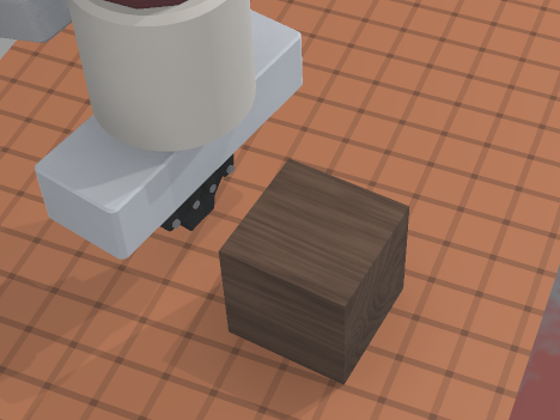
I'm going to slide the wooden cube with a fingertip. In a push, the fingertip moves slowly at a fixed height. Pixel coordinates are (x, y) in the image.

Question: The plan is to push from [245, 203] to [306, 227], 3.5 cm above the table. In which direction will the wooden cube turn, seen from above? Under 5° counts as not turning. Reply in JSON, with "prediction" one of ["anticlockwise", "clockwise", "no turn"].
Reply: {"prediction": "clockwise"}

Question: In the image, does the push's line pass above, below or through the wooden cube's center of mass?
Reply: Above it

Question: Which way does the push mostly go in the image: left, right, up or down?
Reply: right
